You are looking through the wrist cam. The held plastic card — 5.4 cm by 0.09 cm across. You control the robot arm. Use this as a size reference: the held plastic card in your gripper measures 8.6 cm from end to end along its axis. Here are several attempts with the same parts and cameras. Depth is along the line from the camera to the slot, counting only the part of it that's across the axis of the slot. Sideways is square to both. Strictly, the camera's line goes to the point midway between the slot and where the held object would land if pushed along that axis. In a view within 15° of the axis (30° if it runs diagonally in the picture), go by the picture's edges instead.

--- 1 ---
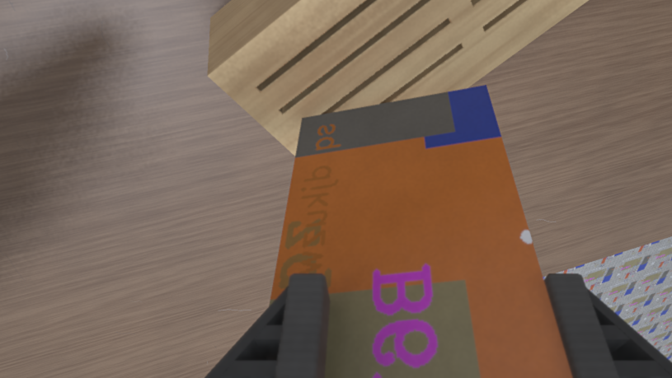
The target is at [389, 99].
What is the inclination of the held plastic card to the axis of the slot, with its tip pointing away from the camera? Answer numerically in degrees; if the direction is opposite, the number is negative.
-1
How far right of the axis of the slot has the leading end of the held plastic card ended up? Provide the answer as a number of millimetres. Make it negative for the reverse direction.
-0.1
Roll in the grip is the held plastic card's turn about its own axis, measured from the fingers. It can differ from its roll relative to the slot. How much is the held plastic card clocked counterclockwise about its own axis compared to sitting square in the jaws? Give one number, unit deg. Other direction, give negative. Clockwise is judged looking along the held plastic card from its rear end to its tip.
13

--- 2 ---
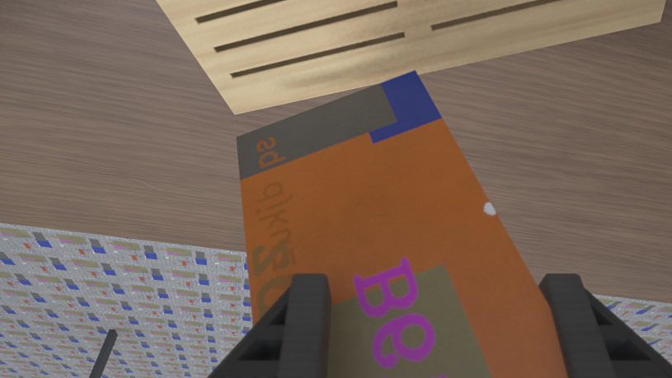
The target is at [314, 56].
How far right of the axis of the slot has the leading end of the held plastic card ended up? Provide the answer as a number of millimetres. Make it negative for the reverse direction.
5.2
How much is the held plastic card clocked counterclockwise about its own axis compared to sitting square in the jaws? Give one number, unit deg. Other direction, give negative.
13

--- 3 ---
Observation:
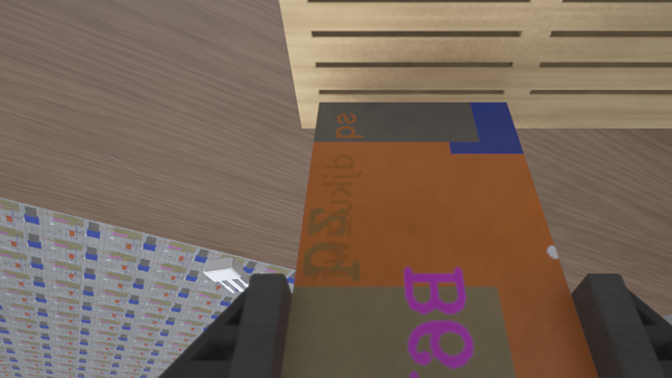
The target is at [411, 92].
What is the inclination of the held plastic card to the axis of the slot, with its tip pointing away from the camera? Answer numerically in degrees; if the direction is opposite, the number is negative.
0
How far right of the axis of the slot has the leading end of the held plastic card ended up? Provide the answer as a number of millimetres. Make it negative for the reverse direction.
0.0
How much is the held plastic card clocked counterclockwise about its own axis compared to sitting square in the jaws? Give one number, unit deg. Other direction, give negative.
0

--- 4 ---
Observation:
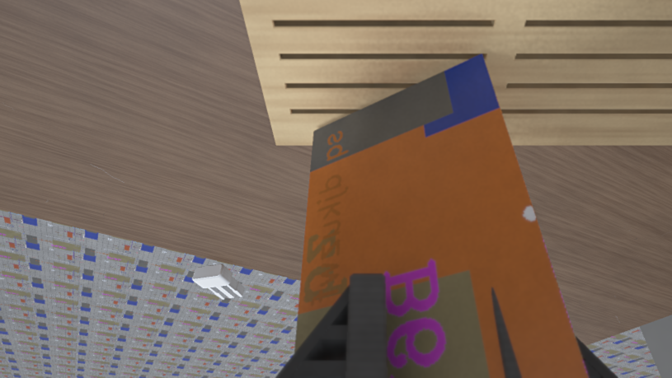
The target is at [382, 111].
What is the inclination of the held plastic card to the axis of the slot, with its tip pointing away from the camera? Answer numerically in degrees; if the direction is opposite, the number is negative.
-2
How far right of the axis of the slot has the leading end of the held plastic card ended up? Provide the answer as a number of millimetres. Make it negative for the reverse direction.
2.8
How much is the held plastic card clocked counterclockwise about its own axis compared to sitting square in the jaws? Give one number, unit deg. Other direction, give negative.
30

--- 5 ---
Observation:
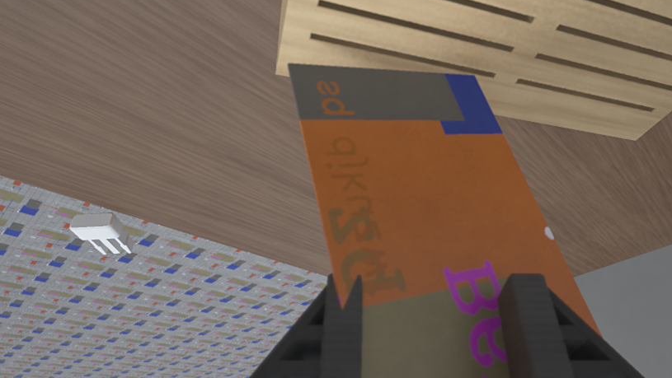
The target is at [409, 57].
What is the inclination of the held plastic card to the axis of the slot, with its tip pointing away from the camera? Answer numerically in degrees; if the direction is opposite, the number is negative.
-11
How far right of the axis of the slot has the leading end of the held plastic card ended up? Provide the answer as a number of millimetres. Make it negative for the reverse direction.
-5.6
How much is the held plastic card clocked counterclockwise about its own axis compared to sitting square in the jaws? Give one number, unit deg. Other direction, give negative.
-21

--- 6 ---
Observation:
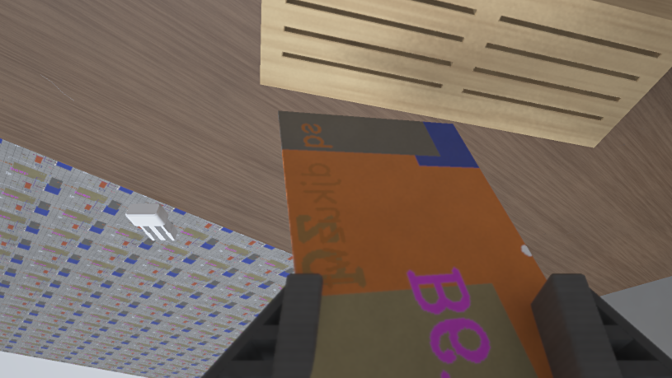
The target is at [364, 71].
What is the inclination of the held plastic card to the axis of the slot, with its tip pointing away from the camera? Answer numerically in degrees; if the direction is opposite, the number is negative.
7
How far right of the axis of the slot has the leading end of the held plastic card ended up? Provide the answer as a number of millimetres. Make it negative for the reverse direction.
2.9
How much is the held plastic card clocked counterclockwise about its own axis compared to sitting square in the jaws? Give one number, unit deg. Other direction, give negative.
-15

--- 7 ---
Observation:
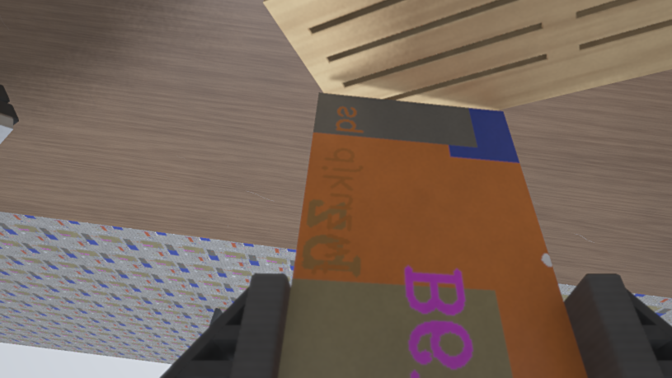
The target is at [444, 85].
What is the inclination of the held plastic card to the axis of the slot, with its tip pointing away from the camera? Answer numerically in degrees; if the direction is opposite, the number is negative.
2
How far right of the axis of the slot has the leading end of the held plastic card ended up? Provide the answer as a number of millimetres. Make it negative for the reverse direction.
-8.8
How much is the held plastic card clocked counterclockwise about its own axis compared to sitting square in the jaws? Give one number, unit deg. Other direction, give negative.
-7

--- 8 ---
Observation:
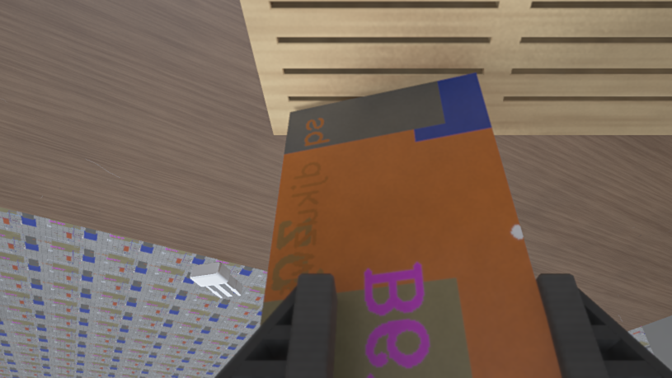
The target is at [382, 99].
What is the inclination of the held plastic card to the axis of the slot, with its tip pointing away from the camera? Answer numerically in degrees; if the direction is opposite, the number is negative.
-3
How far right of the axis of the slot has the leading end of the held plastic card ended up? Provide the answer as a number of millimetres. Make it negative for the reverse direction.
-0.9
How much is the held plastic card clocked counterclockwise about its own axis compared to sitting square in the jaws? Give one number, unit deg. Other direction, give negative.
14
